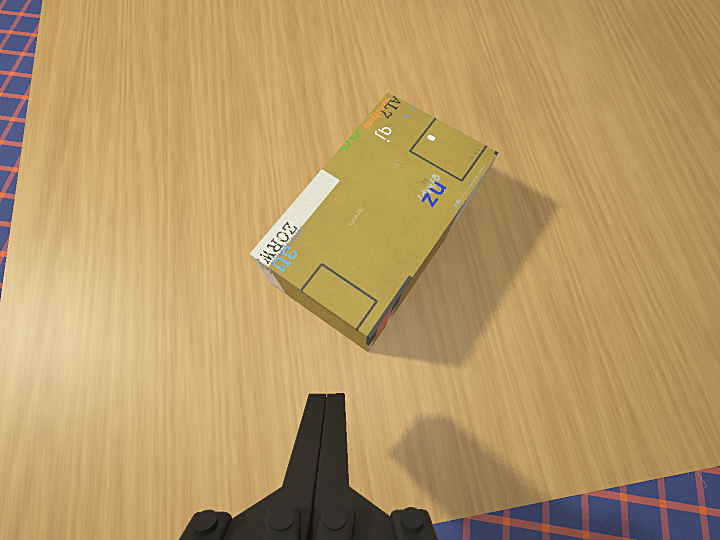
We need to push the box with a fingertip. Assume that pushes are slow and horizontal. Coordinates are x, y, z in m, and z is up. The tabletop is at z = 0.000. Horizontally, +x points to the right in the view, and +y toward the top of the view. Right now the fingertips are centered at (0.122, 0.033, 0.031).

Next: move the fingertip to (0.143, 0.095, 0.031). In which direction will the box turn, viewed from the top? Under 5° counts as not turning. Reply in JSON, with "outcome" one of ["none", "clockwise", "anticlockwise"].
{"outcome": "anticlockwise"}

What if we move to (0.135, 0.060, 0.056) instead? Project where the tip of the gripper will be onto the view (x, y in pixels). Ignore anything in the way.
(372, 317)

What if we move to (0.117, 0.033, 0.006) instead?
(321, 417)

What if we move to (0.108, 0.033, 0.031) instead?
(285, 419)

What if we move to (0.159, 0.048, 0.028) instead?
(441, 371)

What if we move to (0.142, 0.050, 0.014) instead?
(386, 368)

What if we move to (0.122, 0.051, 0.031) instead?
(329, 361)
